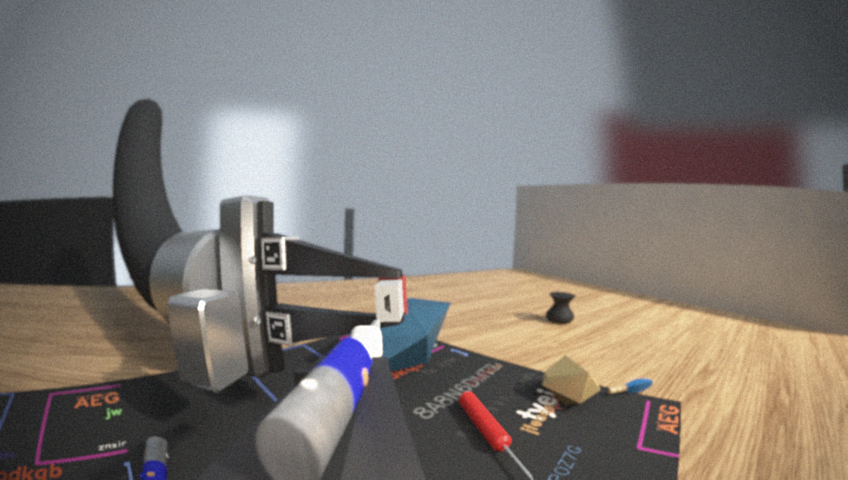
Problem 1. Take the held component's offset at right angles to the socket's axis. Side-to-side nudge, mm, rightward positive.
-0.6 mm
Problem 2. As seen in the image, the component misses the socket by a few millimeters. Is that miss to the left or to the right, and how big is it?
To the right, 0.6 mm
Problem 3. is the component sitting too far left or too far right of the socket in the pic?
too far right
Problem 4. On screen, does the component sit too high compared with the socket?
No
